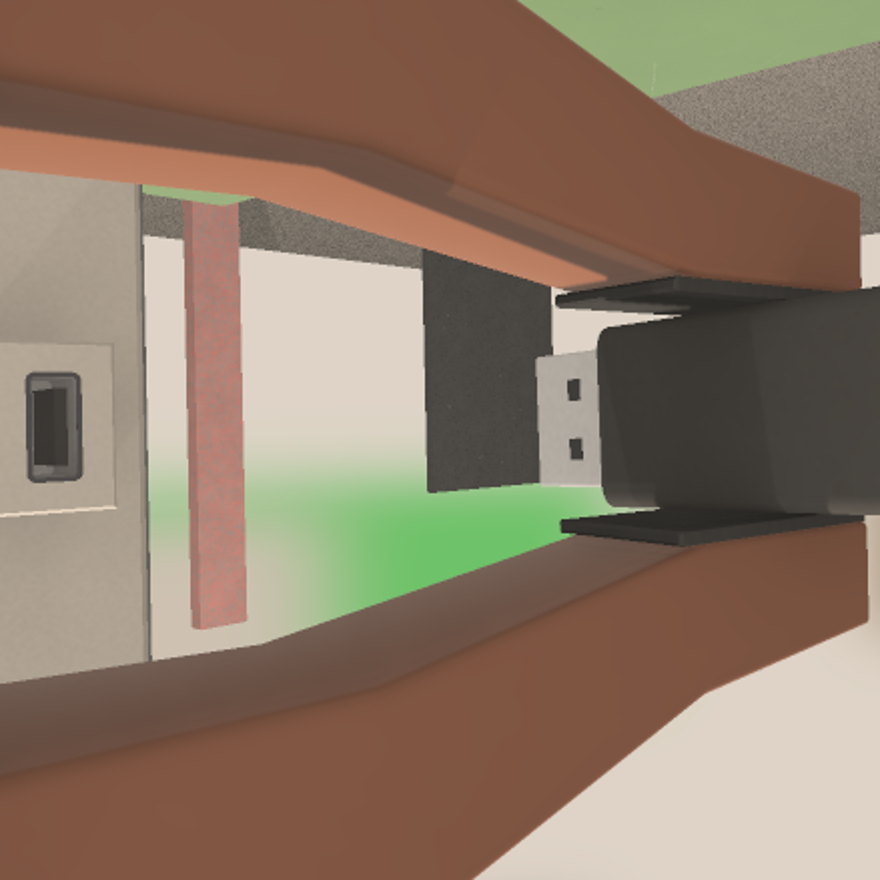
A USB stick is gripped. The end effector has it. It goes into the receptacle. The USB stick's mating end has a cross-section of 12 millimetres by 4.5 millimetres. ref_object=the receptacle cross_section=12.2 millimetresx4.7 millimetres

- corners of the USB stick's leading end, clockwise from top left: (534, 357), (572, 358), (577, 483), (539, 486)
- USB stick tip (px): (556, 421)

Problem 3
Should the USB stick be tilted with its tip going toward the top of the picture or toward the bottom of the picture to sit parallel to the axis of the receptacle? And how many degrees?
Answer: up, 1 deg
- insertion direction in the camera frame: [-0.70, 0.03, 0.71]

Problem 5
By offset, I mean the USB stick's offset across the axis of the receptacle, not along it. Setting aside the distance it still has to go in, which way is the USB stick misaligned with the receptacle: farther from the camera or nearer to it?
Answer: Farther

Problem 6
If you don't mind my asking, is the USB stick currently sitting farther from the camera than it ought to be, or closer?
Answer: farther

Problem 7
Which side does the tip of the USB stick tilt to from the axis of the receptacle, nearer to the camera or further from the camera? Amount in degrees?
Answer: nearer, 1 deg

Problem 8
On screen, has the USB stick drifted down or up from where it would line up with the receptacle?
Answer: Down

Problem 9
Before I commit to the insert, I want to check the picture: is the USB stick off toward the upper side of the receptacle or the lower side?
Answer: It's off toward the lower side in the picture.
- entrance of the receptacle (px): (54, 427)
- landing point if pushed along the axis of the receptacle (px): (271, 428)
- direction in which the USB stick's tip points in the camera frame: [-0.72, 0.05, 0.70]
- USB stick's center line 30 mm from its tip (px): (803, 406)
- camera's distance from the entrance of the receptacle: 15.1 cm
